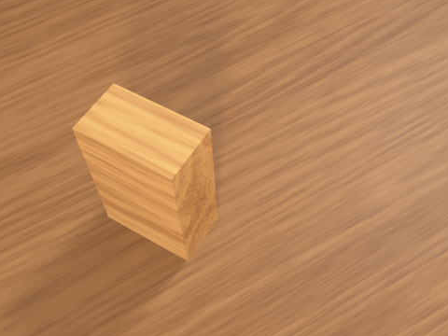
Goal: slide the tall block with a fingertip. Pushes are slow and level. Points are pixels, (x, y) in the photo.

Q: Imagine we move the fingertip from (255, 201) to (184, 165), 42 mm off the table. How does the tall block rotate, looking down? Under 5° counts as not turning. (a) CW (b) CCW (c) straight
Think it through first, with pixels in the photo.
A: In the photo, it goes mostly left.
The center of mass is at (153, 178).
The push's line passes above the center of mass.
Pushing left, above the center of mass, turns it counterclockwise.
Answer: b
